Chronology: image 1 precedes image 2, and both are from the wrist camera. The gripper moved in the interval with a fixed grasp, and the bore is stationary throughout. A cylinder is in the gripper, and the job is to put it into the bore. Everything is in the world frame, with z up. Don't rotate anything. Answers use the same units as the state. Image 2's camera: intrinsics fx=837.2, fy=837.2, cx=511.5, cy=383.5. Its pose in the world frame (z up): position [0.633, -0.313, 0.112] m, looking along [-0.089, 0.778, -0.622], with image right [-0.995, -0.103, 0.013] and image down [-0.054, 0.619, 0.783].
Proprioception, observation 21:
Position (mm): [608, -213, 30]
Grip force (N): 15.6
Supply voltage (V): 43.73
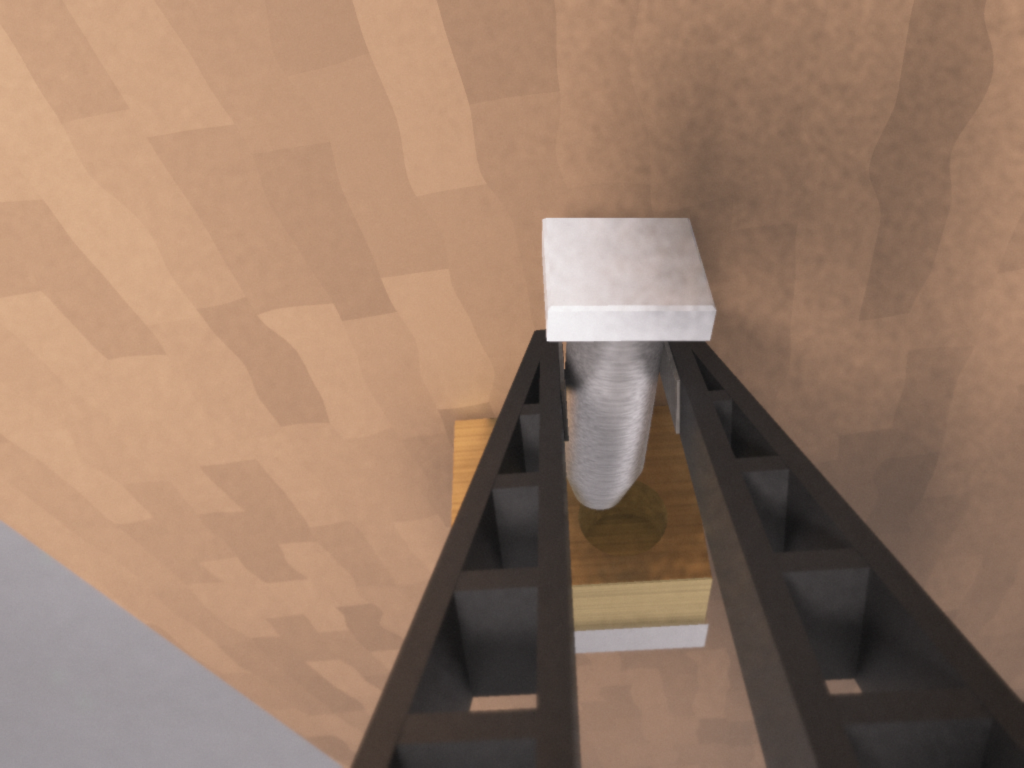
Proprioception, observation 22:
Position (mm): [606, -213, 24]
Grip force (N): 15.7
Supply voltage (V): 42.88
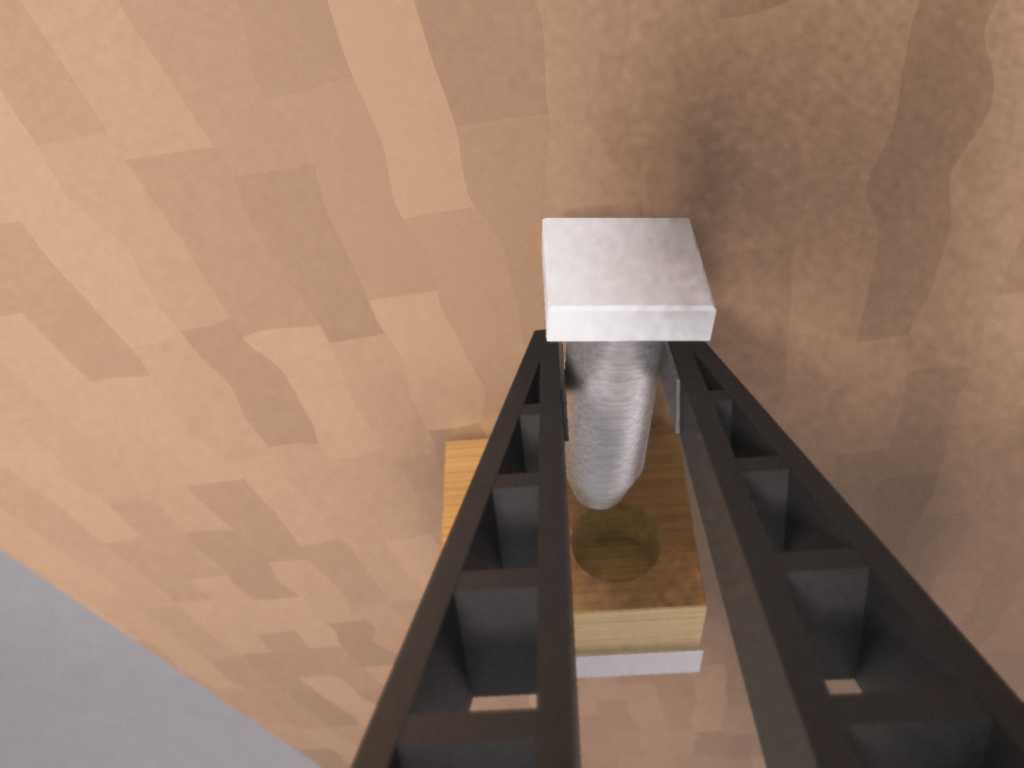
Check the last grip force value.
15.7 N
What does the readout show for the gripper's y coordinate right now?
-213 mm
